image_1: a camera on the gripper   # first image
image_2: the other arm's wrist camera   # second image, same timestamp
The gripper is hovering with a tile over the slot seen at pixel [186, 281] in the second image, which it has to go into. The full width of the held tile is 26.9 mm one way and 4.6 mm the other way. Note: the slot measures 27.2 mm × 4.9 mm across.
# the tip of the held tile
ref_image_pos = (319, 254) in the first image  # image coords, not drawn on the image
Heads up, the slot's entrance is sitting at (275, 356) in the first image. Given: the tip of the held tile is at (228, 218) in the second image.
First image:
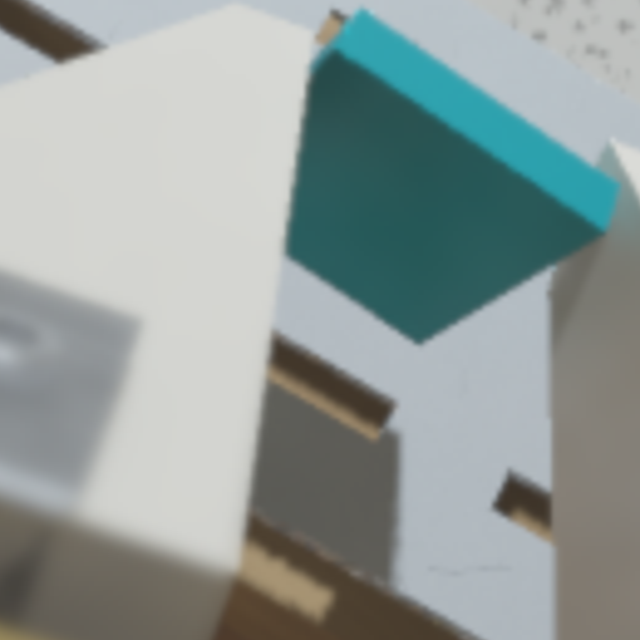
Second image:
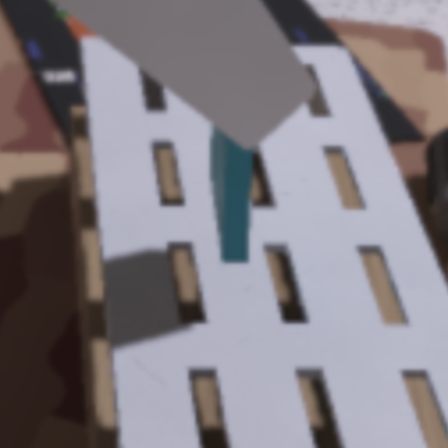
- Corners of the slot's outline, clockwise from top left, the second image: (166, 241), (192, 242), (207, 323), (179, 323)
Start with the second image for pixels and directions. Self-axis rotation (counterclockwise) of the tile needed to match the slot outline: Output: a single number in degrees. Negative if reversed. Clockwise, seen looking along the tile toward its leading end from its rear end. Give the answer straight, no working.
+1
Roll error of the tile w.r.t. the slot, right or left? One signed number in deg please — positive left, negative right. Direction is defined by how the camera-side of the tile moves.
+1
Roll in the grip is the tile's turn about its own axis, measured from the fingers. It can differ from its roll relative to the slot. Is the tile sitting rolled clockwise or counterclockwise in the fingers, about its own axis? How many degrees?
Clockwise, 12°
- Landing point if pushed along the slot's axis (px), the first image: (291, 293)
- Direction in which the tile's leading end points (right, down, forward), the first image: [-0.33, 0.33, 0.88]
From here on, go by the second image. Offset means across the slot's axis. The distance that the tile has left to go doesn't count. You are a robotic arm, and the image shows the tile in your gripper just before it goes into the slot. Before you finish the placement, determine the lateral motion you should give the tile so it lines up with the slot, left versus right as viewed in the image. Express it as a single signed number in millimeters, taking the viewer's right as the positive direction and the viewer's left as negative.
-6.5 mm
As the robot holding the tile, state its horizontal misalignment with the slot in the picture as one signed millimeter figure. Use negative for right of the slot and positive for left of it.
-6.5 mm
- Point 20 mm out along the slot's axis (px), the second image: (194, 185)
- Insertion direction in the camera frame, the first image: [-0.29, 0.44, 0.85]
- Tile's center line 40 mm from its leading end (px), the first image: (453, 144)
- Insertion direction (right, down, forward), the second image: [-0.10, 0.81, 0.57]
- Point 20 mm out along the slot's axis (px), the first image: (322, 293)
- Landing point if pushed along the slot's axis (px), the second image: (222, 276)
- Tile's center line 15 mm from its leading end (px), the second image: (230, 148)
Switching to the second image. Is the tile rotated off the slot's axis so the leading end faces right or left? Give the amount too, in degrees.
Right, 3°
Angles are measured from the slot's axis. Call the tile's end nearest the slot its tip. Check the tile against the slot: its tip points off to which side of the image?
Right
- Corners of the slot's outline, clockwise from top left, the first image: (173, 270), (399, 402), (378, 442), (150, 308)
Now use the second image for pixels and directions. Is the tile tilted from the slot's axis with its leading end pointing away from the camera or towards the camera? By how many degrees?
Away, 6°
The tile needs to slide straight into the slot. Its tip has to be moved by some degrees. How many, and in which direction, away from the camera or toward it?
6 degrees, toward the camera.
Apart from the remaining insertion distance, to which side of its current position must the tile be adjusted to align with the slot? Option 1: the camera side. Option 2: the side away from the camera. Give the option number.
1
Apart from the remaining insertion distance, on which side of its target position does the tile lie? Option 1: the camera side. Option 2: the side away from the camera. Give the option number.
2
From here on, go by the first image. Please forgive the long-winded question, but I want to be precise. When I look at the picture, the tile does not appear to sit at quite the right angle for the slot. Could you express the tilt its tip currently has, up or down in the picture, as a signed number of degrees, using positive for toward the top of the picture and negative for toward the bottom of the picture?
+6°
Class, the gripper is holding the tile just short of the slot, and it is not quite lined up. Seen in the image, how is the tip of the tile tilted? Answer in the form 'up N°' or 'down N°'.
up 6°
